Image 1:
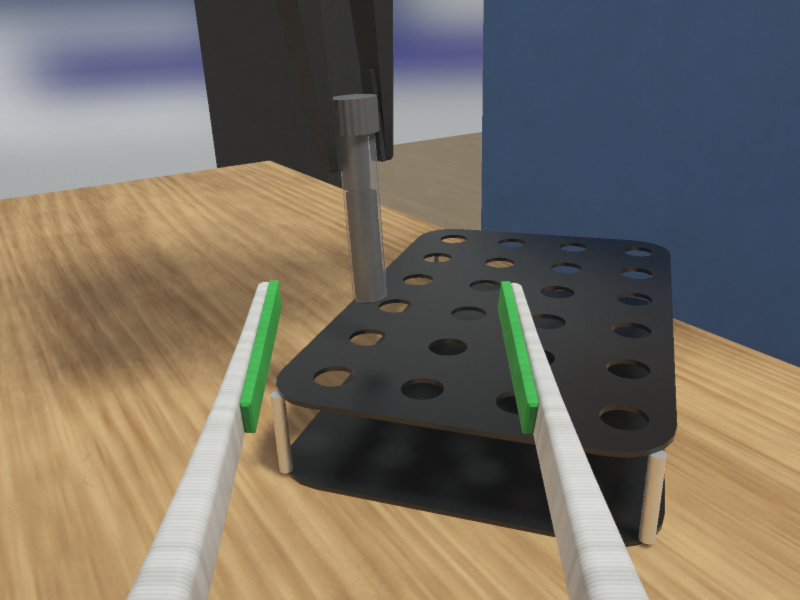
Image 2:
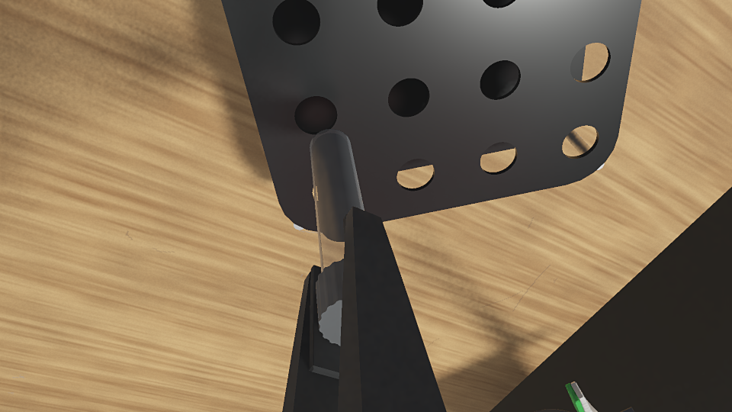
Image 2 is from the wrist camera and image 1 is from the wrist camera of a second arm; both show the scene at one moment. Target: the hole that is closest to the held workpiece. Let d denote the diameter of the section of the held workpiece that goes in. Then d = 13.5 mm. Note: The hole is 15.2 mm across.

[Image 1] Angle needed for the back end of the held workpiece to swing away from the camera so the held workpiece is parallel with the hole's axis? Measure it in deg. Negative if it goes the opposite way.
0

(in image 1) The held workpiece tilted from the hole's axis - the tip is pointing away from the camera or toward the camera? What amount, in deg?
0°

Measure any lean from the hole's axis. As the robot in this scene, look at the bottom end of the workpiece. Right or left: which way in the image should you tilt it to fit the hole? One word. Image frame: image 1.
left

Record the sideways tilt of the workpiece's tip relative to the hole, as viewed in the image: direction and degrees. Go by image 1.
Right, 2°

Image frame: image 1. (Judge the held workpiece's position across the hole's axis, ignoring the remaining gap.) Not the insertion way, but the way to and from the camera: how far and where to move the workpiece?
3.0 mm farther from the camera
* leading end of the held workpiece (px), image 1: (370, 297)
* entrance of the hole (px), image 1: (367, 337)
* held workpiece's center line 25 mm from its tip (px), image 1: (365, 236)
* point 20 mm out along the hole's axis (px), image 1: (365, 291)
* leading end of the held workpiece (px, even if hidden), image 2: (330, 145)
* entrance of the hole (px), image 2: (316, 115)
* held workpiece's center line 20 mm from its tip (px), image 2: (335, 179)
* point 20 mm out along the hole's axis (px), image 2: (321, 144)
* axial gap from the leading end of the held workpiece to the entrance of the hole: 18.5 mm
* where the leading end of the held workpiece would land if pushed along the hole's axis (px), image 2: (324, 119)
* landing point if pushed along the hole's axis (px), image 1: (372, 340)

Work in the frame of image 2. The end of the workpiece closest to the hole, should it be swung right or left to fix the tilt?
It should be swung left.

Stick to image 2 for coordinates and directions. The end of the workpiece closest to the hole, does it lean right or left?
It leans right.
